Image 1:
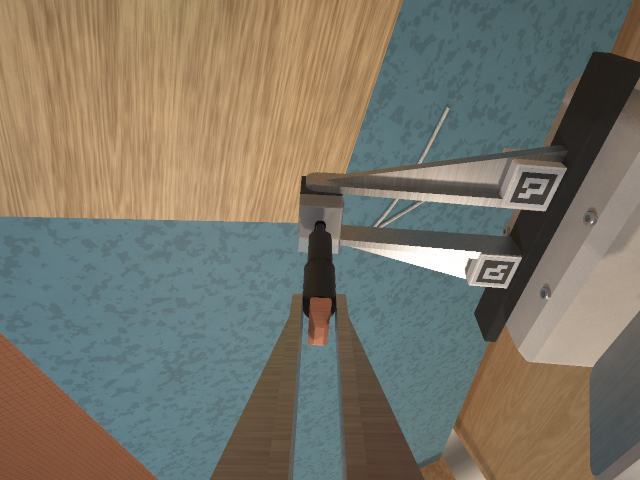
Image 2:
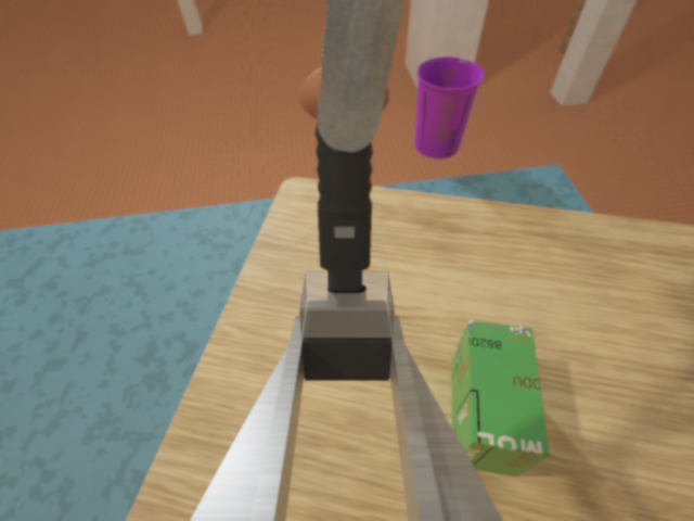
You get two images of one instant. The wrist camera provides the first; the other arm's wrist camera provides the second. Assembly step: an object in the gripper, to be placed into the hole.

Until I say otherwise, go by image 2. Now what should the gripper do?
It's lined up and straight, so guide it straight in.
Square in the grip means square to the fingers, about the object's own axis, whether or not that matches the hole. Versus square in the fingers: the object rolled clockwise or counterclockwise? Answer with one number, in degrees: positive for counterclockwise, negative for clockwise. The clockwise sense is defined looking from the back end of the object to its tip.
-3
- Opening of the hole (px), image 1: (319, 231)
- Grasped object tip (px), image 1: (319, 232)
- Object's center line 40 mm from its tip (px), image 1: (319, 316)
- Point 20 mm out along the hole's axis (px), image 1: (319, 267)
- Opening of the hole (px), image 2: (347, 288)
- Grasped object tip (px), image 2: (345, 287)
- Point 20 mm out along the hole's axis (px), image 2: (347, 209)
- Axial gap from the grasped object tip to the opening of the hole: 0.2 mm
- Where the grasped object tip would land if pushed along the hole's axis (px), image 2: (345, 288)
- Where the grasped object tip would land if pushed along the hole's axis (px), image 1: (319, 232)
